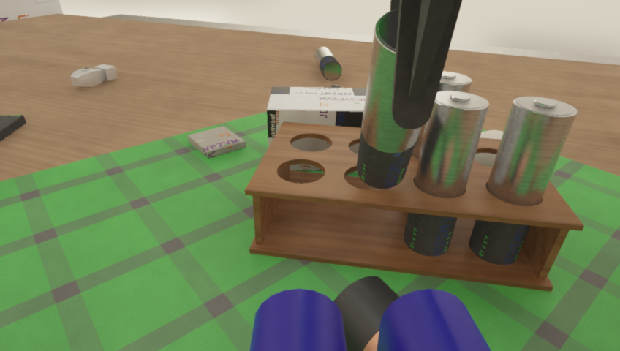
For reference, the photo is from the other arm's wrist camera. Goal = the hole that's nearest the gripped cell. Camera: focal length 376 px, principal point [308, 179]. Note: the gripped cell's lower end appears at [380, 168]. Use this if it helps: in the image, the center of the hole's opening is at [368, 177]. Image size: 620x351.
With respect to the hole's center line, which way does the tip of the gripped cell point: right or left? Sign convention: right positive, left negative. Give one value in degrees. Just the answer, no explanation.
-2
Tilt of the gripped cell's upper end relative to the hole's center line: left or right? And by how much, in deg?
Right, 2°
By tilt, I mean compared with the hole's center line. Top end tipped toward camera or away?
toward
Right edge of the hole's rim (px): [393, 180]
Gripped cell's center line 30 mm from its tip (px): [391, 123]
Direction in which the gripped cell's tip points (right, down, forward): [0.04, 0.51, 0.86]
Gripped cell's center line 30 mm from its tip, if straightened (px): [390, 101]
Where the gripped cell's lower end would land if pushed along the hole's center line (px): [379, 177]
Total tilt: 28°
